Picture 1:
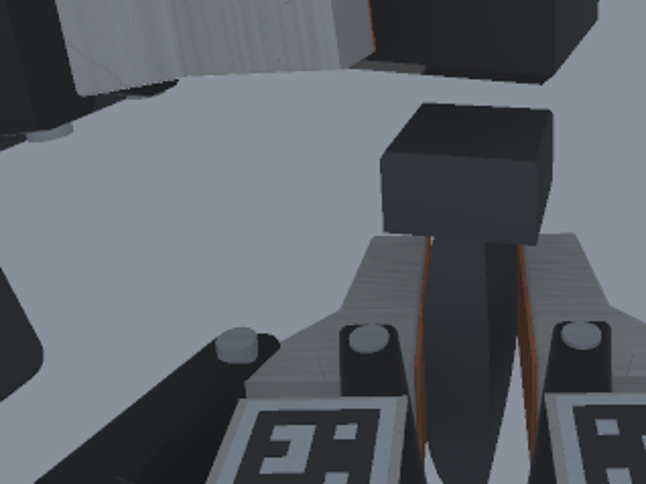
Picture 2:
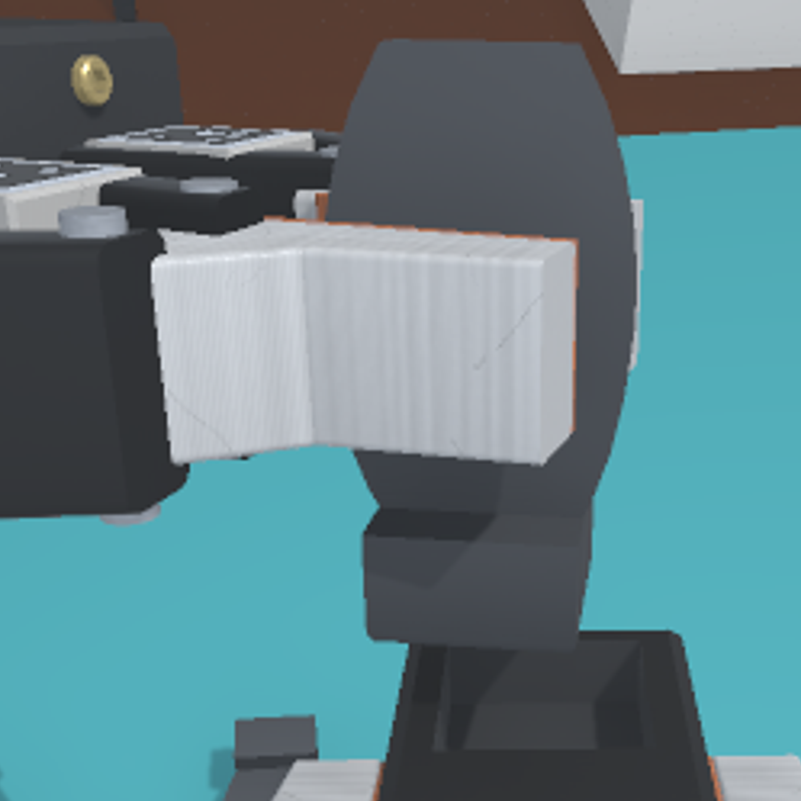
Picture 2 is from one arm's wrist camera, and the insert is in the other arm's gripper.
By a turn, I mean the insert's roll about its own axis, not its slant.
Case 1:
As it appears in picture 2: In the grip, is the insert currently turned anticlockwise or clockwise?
Anticlockwise
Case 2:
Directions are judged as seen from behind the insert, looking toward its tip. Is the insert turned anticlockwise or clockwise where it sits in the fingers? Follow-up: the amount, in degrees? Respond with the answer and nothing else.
12° anticlockwise
